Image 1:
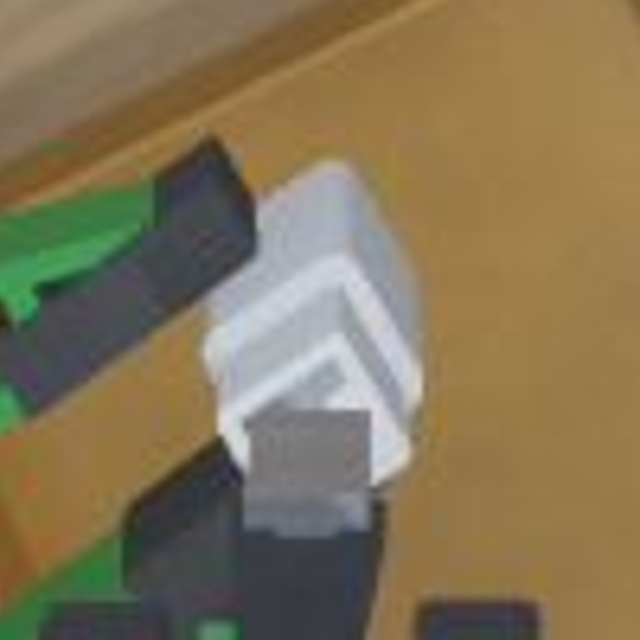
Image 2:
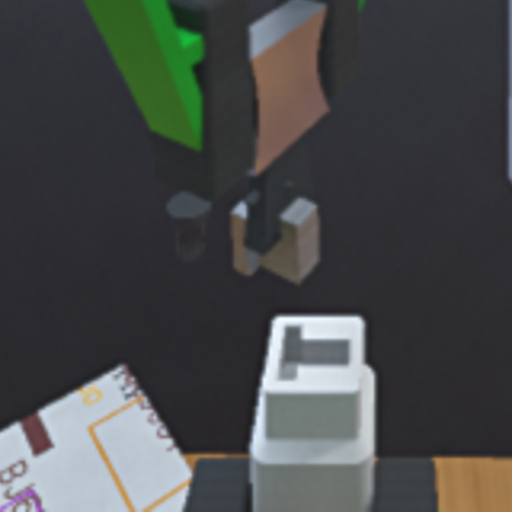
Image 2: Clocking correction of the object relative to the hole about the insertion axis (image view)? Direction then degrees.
CCW 31 deg
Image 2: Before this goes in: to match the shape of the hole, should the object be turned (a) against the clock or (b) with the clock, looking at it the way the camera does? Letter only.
a
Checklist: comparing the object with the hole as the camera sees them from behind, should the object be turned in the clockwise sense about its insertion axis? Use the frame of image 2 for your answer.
No
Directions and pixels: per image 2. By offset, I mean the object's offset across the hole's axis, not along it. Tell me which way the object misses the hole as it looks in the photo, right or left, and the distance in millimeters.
Left, 4.1 millimeters
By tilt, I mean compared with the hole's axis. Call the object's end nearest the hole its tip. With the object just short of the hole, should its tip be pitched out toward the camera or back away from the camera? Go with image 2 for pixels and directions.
Out toward the camera
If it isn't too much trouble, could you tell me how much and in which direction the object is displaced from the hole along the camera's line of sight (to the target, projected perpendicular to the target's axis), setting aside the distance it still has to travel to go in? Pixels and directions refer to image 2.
3.0 mm away from the camera
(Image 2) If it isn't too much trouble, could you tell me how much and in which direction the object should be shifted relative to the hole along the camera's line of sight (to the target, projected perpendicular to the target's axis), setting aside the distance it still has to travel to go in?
3.0 mm toward the camera
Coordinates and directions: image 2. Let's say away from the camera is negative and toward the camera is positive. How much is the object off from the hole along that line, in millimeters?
-3.0 mm
